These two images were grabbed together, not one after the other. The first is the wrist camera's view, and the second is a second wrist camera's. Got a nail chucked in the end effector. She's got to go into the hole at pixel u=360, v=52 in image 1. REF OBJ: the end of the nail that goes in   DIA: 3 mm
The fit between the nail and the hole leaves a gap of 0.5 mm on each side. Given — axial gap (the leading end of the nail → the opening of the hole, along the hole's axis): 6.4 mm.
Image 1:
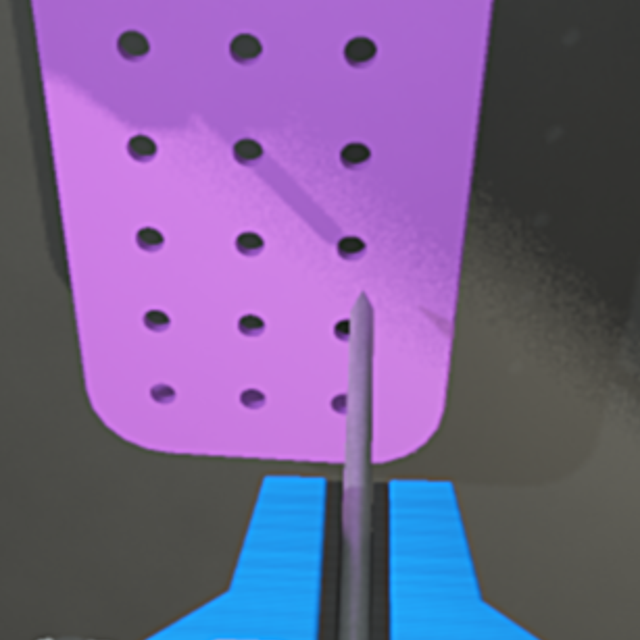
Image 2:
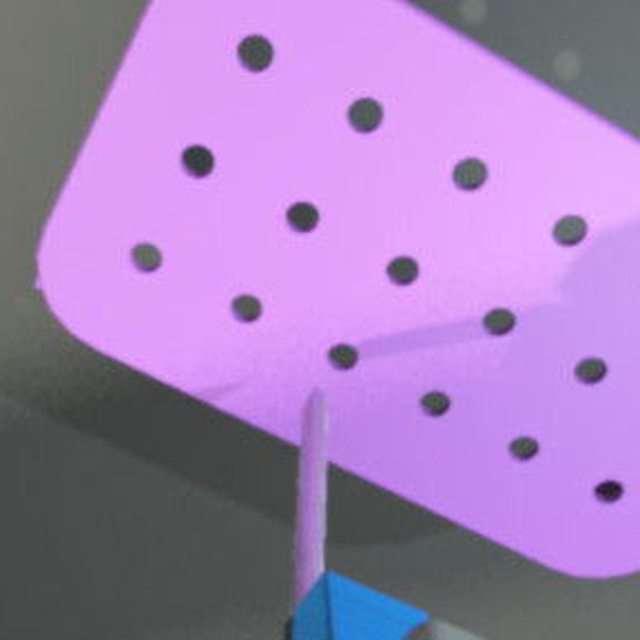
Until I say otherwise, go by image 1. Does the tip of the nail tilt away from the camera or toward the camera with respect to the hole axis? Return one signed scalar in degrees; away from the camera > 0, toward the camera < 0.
0

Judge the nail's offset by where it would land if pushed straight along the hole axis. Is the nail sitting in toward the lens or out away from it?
out

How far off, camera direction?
30.1 mm too far from the camera.

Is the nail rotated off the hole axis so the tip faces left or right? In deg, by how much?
1 degree left

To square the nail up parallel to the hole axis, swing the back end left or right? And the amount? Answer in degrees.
1 degree left
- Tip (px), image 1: (362, 291)
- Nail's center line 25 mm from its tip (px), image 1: (359, 414)
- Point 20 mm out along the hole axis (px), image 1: (354, 128)
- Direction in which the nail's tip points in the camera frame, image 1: [0.09, -0.64, 0.77]
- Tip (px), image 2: (316, 387)
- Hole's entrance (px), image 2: (523, 449)
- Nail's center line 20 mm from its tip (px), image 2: (311, 487)
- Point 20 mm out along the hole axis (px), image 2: (542, 546)
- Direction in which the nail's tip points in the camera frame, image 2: [0.09, -0.64, 0.77]
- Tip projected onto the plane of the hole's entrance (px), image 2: (317, 359)
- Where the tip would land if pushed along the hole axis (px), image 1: (364, 265)

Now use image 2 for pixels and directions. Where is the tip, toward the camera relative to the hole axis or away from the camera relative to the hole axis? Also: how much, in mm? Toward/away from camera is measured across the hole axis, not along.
17.0 mm toward
